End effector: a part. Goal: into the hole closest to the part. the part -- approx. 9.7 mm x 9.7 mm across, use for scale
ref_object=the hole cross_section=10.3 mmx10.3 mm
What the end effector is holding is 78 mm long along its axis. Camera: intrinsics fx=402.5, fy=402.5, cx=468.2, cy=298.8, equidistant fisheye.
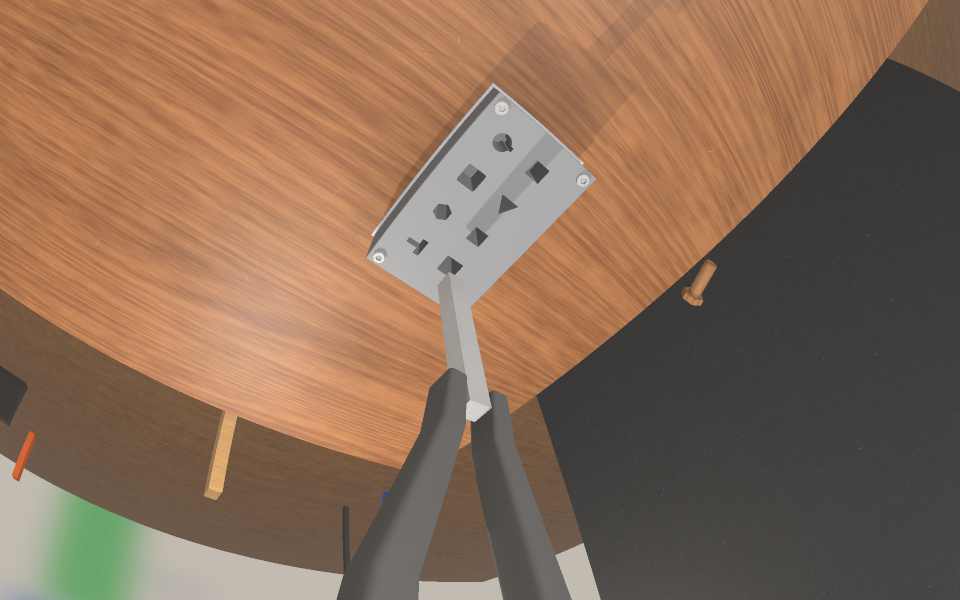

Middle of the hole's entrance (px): (449,267)
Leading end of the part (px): (451,282)
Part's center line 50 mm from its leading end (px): (463,355)
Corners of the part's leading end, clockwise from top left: (448,271), (464,280), (453,293), (437,285)
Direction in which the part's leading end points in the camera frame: [-0.13, -0.61, 0.78]
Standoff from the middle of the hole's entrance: 19.4 mm
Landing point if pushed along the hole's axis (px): (451,263)

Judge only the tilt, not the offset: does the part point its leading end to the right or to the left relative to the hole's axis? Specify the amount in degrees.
Left, 6°

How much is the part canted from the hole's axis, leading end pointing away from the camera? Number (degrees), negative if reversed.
-4

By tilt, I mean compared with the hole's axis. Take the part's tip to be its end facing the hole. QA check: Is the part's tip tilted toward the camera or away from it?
The tip is tilted 4° toward the camera.

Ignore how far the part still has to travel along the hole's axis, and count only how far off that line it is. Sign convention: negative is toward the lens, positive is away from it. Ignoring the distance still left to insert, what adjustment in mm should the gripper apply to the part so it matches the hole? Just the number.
2.1
